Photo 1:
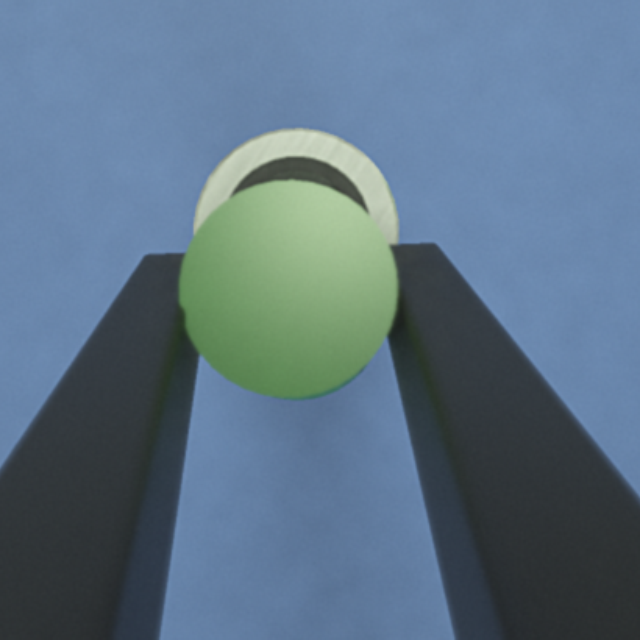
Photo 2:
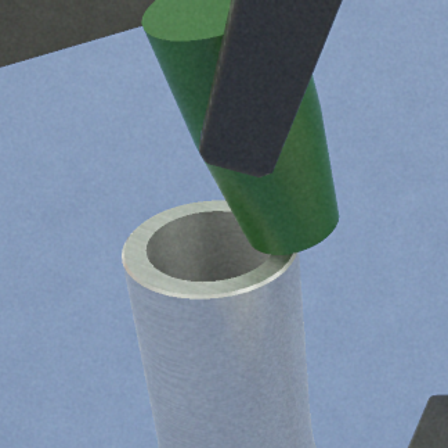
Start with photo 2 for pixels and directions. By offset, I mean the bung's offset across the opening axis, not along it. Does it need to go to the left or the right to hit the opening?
left

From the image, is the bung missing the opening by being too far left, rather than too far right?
No

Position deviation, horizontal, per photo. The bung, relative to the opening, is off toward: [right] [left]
Right

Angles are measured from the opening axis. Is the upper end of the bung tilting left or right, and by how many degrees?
Left, 13 degrees

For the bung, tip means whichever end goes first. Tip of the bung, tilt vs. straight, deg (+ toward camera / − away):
-2°

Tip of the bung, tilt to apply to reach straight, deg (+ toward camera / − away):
2°

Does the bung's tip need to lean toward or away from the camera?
It needs to lean toward the camera.
